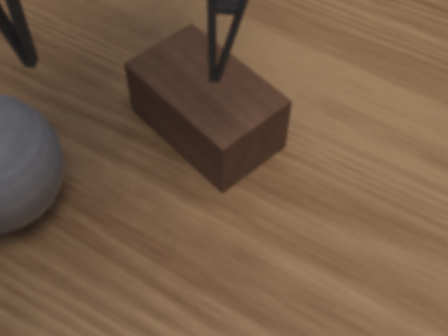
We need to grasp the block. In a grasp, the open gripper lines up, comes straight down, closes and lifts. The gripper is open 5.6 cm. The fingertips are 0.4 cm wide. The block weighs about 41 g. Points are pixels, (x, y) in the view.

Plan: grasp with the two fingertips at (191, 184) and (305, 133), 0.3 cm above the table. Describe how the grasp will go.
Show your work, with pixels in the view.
Way in: clear.
The fingers overlap it by 2.7 cm from their tips.
Width at the pads: 3.8 cm
Once gripped, the pads press on it about 5° from head-on.
Weight: about 41 g
Center of mass: (206, 106), 2.7 cm horizontally from the middle of where it's gripped
The pads can hold that.
Answer: It's held firmly, and lifts cleanly.
